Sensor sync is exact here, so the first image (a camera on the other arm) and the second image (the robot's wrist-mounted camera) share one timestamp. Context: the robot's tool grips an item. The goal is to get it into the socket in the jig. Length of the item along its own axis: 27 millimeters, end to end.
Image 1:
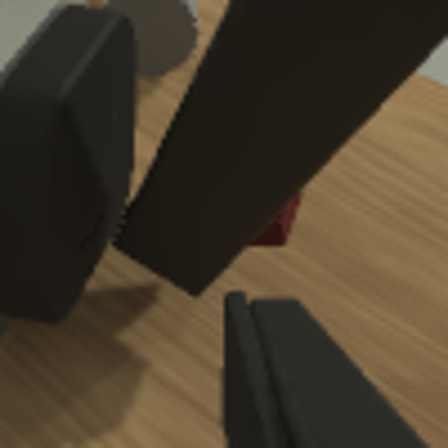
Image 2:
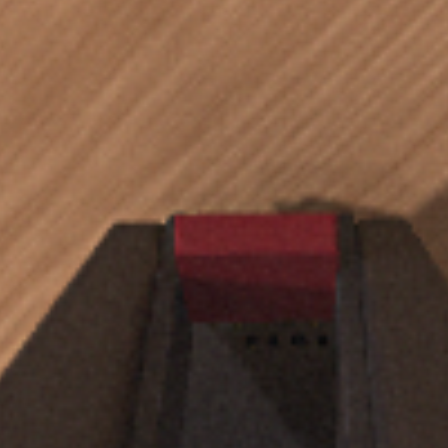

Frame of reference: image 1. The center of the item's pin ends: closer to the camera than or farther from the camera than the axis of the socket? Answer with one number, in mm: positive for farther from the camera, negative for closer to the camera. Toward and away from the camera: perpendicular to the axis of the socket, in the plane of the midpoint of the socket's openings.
3
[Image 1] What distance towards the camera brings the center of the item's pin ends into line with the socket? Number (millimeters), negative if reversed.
3
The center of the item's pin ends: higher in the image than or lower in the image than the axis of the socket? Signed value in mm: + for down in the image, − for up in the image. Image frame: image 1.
-2
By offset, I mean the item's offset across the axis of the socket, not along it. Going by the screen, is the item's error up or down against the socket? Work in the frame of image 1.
The error is up on the screen.
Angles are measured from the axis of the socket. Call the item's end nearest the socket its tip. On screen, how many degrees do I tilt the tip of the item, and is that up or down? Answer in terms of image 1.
12.4°, up
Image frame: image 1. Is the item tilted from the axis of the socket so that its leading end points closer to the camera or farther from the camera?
farther
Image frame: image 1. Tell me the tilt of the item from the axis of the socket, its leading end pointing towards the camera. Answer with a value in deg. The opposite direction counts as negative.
-8.8
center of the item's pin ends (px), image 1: (121, 219)
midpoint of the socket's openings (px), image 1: (95, 227)
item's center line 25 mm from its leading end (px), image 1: (280, 209)
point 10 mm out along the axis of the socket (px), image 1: (158, 239)
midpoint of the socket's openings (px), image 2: (299, 340)
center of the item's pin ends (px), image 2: (263, 323)
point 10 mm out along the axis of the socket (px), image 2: (299, 285)
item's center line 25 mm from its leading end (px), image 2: (256, 239)
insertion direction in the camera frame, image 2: [0.00, 0.74, 0.68]
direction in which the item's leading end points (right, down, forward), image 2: [-0.01, 0.53, 0.85]
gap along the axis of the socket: 3 mm
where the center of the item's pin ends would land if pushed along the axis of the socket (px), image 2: (264, 339)
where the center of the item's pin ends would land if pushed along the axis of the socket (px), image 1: (102, 215)
